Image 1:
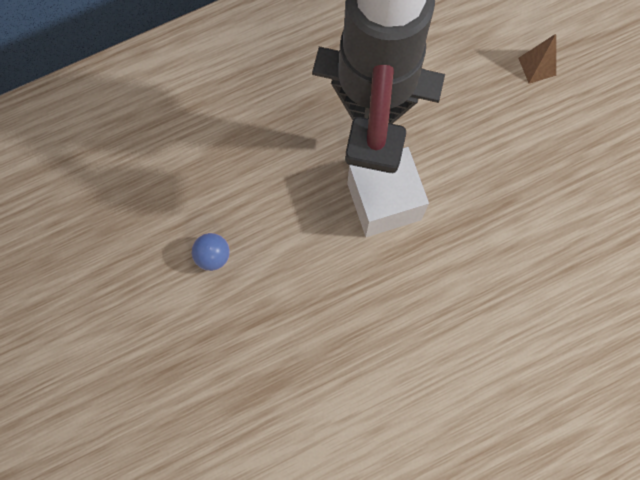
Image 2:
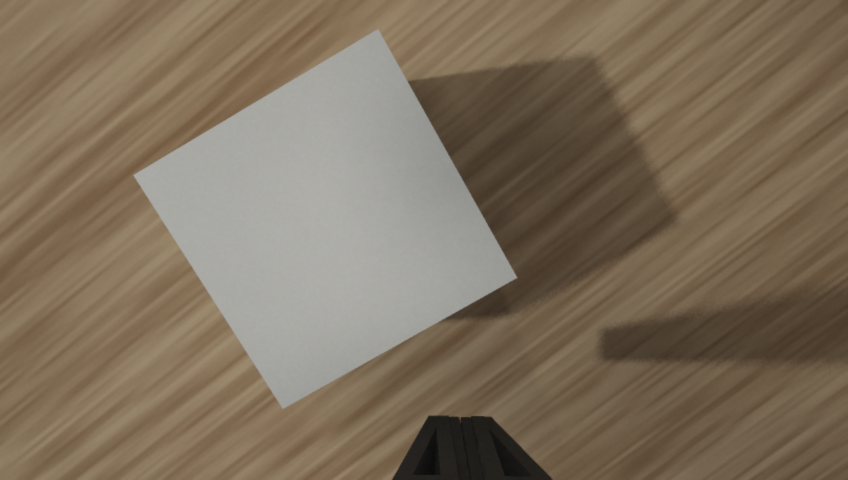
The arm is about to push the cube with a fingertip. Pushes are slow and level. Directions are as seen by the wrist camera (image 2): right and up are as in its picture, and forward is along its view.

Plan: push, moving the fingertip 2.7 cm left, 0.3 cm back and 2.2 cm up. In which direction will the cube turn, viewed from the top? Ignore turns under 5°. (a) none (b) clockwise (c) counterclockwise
b

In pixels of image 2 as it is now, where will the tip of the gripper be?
(331, 337)

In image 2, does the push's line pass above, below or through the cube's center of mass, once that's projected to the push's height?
Below it
